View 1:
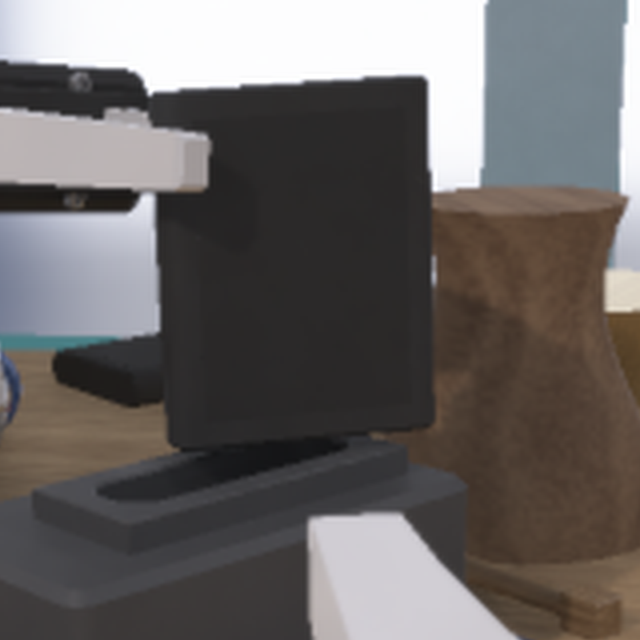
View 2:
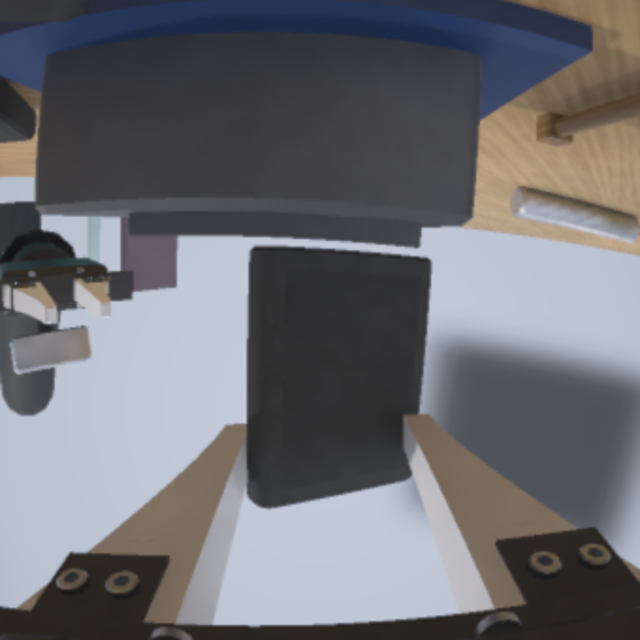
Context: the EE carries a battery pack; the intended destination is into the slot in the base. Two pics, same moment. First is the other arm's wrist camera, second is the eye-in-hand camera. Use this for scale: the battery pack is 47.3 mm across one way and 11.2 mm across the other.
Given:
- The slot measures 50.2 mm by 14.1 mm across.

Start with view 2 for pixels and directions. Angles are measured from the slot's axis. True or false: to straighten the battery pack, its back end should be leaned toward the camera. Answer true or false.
false
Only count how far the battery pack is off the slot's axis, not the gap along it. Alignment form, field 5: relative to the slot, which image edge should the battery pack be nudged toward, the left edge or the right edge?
Left edge
